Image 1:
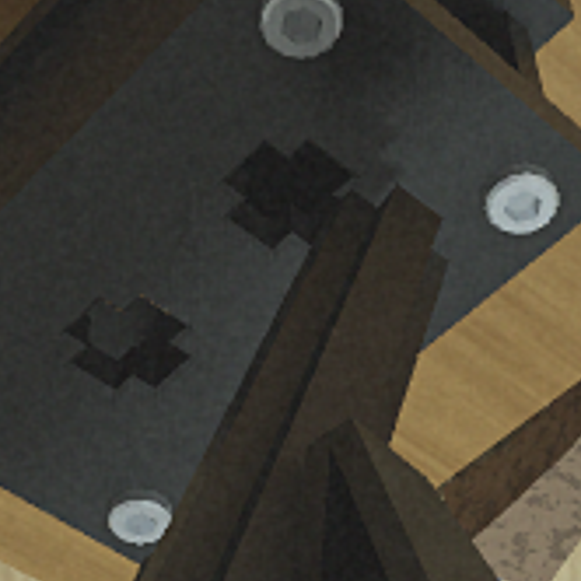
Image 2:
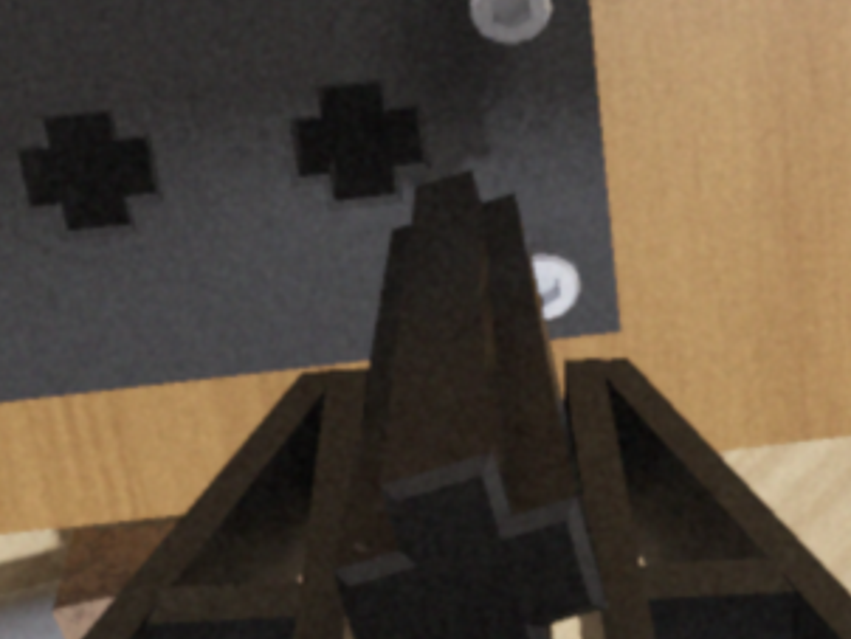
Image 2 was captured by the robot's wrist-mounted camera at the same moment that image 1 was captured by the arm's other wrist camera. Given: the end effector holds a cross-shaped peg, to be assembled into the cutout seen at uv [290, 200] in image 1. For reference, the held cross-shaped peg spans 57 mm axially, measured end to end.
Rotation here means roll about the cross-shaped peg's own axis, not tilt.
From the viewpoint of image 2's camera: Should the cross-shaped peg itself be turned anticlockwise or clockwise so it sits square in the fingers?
clockwise
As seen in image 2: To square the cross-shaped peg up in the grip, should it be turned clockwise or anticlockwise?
clockwise
